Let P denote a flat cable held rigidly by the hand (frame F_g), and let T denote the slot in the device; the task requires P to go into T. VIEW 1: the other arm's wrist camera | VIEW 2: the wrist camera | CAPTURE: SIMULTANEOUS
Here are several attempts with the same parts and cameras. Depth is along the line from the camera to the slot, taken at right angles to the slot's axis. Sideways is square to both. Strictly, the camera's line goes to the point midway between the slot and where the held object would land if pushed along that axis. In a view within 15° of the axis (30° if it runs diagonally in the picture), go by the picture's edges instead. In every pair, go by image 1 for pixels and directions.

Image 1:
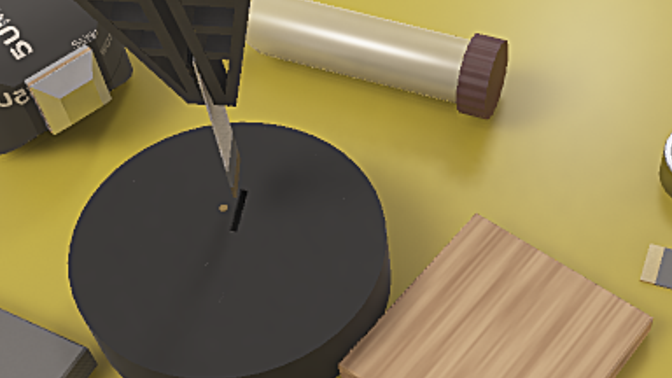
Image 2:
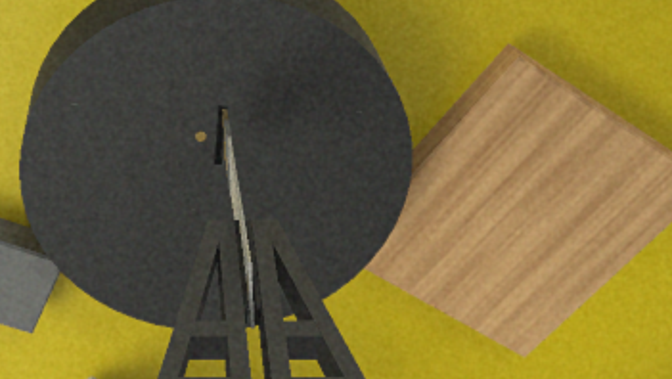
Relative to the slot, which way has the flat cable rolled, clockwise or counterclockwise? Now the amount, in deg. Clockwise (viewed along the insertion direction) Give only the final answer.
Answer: counterclockwise, 7 degrees
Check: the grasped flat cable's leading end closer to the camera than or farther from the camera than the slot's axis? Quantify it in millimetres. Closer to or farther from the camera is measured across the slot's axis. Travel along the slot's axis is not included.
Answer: farther, 3.6 mm
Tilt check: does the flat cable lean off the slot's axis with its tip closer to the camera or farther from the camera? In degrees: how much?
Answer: 0 degrees
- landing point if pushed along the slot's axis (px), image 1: (242, 197)
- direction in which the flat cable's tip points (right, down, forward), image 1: [-0.02, 0.51, 0.86]

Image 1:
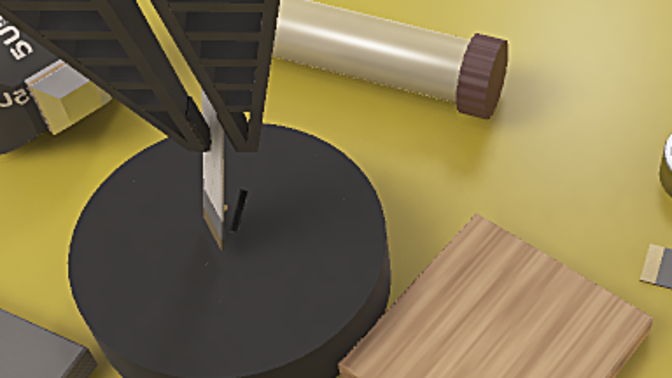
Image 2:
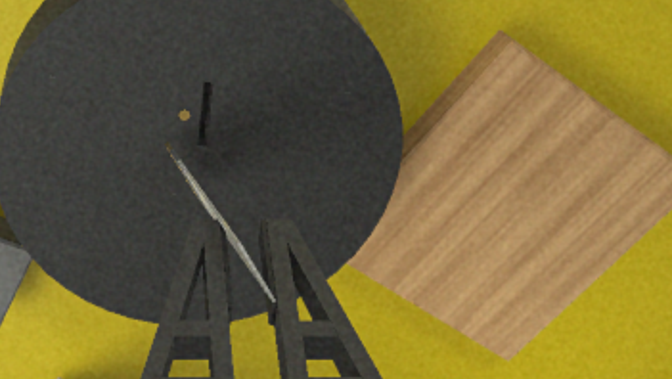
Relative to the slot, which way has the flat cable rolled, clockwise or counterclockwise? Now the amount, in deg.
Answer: counterclockwise, 33 degrees
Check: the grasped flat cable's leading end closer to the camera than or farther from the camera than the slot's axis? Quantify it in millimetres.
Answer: closer, 7.2 mm
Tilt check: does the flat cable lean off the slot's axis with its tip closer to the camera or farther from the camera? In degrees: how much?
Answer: closer, 5 degrees
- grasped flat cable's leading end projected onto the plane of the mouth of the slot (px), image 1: (216, 240)
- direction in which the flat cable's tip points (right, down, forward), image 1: [-0.19, 0.64, 0.75]

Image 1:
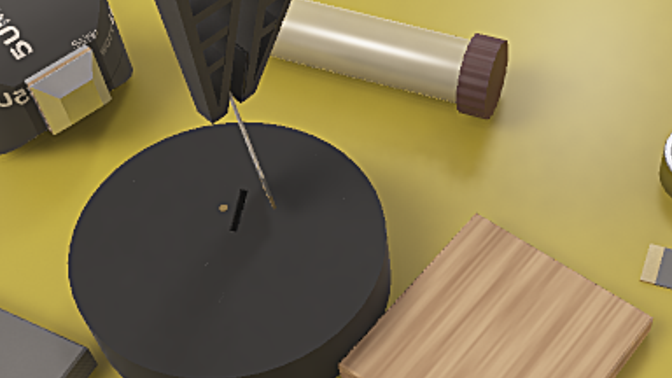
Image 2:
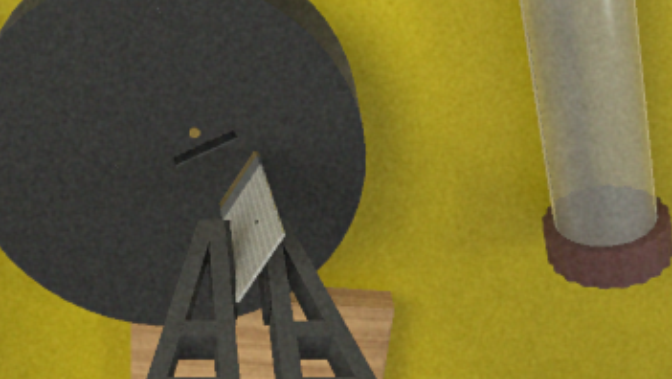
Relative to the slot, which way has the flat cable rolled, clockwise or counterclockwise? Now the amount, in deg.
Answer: counterclockwise, 29 degrees
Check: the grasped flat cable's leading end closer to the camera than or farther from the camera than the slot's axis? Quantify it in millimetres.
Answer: farther, 0.2 mm
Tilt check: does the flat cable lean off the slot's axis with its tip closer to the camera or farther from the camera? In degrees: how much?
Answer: closer, 14 degrees
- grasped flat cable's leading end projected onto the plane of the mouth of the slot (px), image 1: (270, 201)
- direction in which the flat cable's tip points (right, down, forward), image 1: [0.14, 0.68, 0.72]

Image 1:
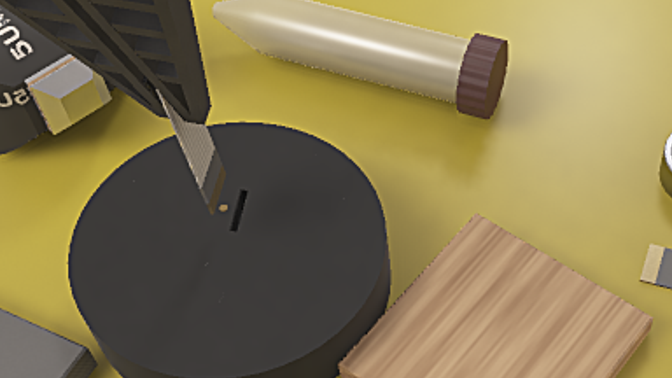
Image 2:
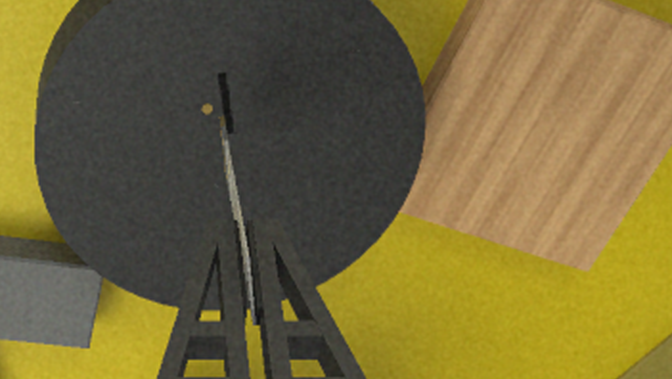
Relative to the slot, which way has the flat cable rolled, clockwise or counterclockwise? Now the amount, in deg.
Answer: clockwise, 2 degrees
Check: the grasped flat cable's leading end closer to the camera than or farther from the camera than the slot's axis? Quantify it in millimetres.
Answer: closer, 2.0 mm
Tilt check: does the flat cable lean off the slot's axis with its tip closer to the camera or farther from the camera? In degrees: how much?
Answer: closer, 1 degree
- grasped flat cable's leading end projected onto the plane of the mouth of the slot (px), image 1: (226, 219)
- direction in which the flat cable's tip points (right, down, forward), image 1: [0.04, 0.52, 0.85]

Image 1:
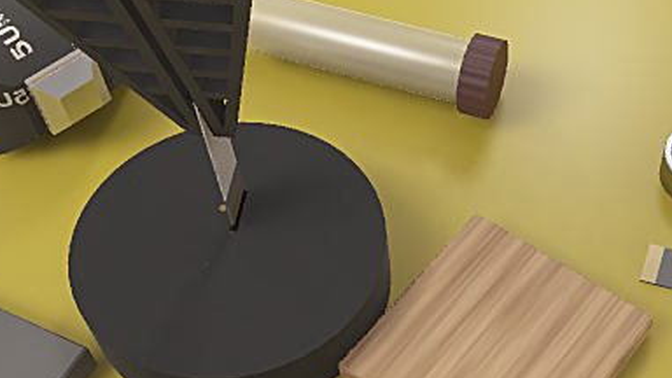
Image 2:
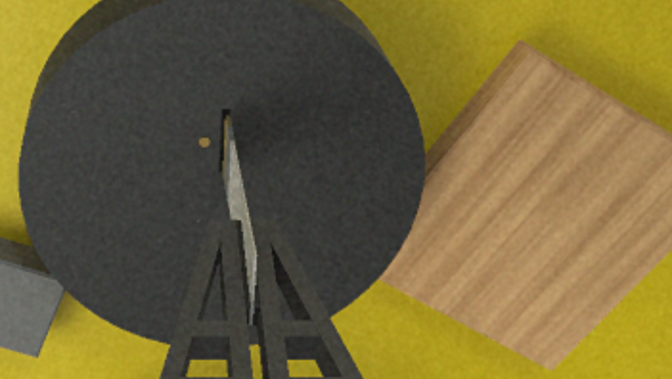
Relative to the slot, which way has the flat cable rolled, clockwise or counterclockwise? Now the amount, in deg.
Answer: 0 degrees
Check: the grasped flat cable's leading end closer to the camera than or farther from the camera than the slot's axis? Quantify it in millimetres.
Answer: 0.0 mm
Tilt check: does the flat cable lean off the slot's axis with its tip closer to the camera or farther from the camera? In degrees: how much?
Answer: 0 degrees
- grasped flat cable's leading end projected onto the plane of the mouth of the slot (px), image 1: (239, 209)
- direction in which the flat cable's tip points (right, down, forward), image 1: [-0.03, 0.52, 0.86]
